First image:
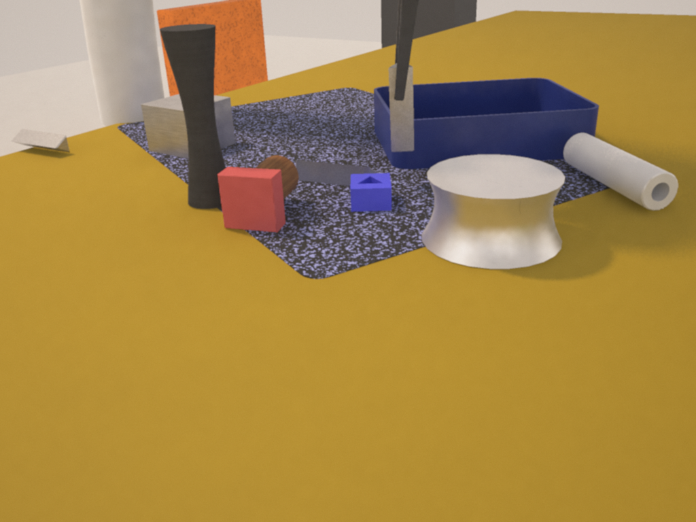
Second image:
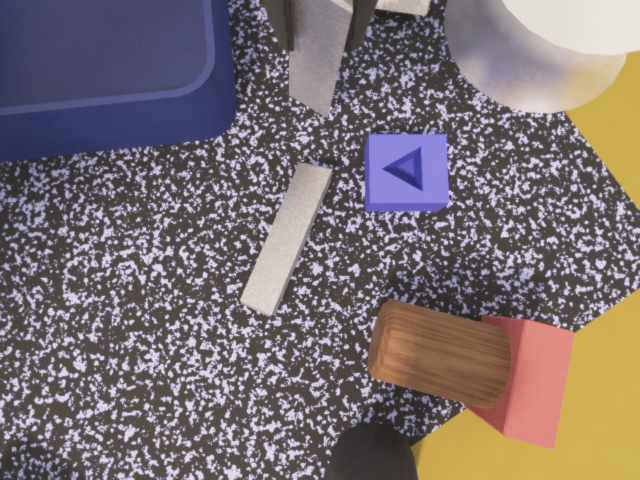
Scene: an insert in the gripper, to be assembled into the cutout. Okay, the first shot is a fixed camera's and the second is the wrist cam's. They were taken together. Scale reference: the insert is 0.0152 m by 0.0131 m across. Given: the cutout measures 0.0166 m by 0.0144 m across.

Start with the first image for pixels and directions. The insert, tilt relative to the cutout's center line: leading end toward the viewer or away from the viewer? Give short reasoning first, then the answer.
If it were straight, the insert would be seen about 73° from end-on
It's seen about 69° from end-on
Its back end leans 73 - 69 = 4° toward the viewer, so its leading end points away from the viewer
So: Away

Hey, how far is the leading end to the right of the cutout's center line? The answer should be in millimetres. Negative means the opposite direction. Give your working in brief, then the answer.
Leading end at (402, 149), cutout at (370, 180)
Gap along the axis ≈ 9.5 mm
Pushed straight in, it lands at (402, 163)
Its miss has a component of 32.0 px to the right
Scale that way ≈ 1.52 px/mm
Offset = 32.0 / 1.52 = 21.1 mm
So: 21.1

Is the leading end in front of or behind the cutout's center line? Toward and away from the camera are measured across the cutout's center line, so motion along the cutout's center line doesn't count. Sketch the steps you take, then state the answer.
The first image: leading end at (402, 149), cutout at (370, 180)
The second image: leading end at (314, 97), cutout at (408, 168)
Let g be the gap along the axis, d the offset away from the first image's camera, and s the offset to the right in the first image
s ≈ 21.0 mm
In the first image it looks 20.3 mm out along the axis: 0.94 g + 0.33 d - 0.01 s = 20.3
In the second image it looks -40.4 mm across the axis (right is positive): -0.84 d - 0.54 s = -40.4
Solving: g = 9.7 mm, d = 34.6 mm
So: Behind

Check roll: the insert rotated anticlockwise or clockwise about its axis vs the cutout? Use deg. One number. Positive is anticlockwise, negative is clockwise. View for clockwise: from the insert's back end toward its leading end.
0
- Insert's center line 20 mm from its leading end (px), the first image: (401, 121)
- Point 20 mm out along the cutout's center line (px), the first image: (369, 150)
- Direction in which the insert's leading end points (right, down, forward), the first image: [0.07, 0.86, 0.51]
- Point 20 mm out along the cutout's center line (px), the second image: (422, 148)
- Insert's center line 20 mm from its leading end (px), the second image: (318, 67)
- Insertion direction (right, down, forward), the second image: [0.00, 0.14, 0.99]
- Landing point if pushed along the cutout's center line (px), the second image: (314, 109)

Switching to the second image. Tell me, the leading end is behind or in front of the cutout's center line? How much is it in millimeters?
12.7 mm behind

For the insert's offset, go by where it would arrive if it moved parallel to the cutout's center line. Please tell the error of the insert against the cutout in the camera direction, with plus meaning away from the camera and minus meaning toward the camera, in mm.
+12.7 mm
